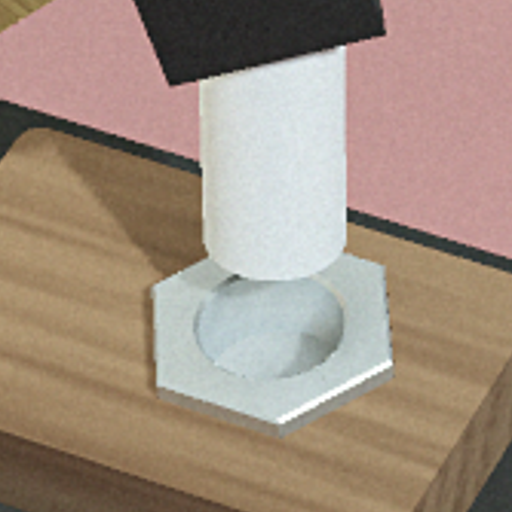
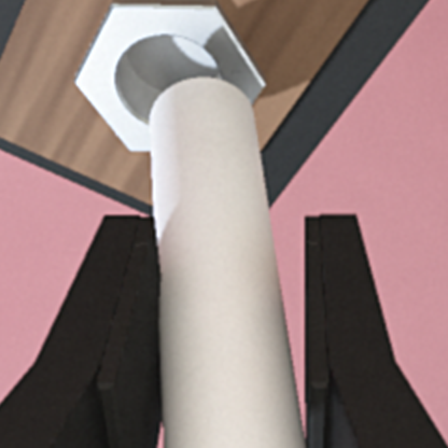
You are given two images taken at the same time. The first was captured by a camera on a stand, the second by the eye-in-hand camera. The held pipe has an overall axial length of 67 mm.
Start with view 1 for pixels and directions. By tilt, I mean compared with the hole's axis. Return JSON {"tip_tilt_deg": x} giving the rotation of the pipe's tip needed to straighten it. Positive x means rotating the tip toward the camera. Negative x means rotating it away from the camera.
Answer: {"tip_tilt_deg": -7.0}
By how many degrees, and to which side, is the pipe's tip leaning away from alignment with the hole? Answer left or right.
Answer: 4.2 degrees, left
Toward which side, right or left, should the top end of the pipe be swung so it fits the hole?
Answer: left
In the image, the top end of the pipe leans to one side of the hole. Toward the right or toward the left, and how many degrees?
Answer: Toward the right, 4.2°
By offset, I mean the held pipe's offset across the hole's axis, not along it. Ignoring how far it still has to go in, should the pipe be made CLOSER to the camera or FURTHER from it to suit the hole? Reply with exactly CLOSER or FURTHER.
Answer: CLOSER
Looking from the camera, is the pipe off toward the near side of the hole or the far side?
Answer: Far side
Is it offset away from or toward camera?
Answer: Away
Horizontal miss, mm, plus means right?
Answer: 1.5 mm
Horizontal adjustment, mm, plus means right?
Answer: -1.5 mm
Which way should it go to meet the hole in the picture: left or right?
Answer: Left
